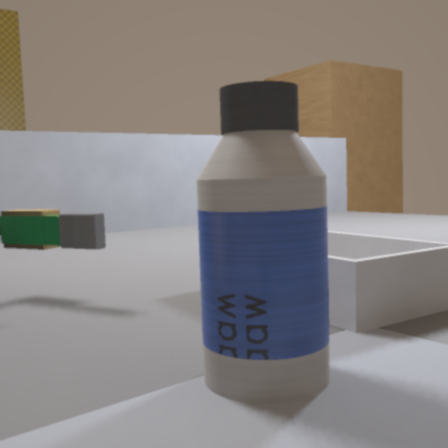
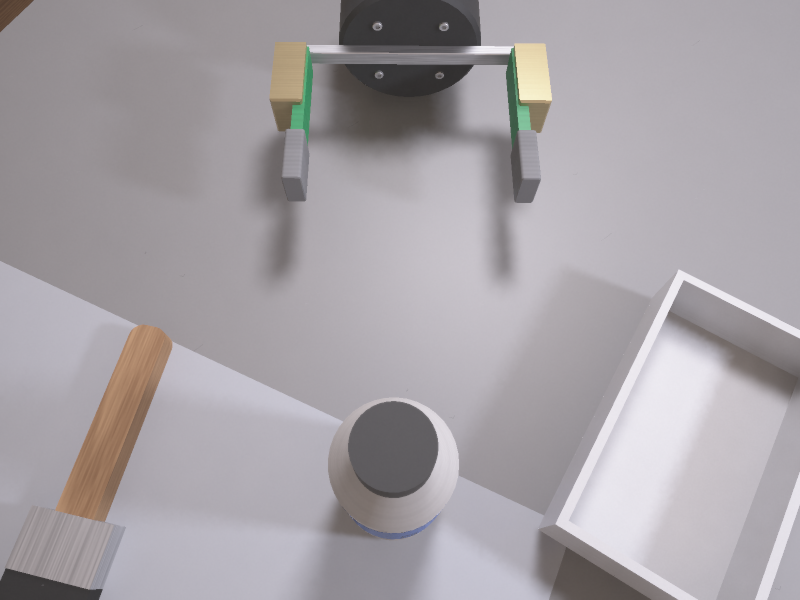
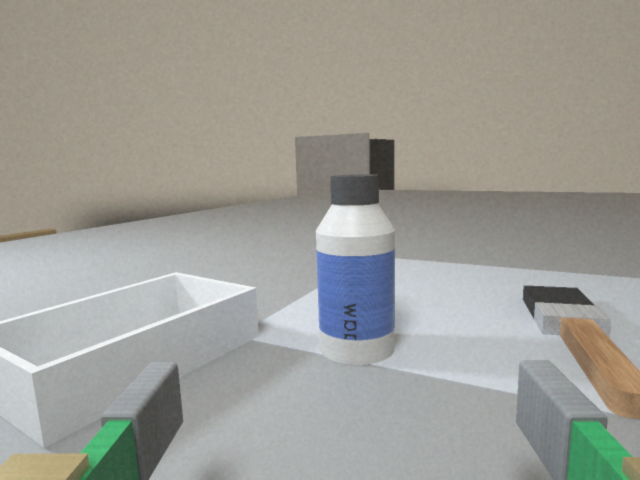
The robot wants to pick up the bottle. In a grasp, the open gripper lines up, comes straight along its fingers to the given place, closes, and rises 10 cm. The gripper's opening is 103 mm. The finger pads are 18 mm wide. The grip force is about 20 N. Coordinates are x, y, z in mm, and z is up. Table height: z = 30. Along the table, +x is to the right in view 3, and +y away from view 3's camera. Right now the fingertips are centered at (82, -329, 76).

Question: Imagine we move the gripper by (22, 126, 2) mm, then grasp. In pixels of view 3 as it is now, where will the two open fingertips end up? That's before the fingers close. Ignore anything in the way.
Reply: (283, 276) and (458, 273)

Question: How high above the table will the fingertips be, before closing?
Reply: 48 mm

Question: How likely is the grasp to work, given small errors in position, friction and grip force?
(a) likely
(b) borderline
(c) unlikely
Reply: a

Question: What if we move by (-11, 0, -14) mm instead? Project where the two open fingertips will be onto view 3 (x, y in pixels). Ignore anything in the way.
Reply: (152, 434) and (479, 435)

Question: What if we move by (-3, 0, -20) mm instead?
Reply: (176, 449) and (502, 451)

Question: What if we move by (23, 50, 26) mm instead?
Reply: (269, 268) and (523, 264)
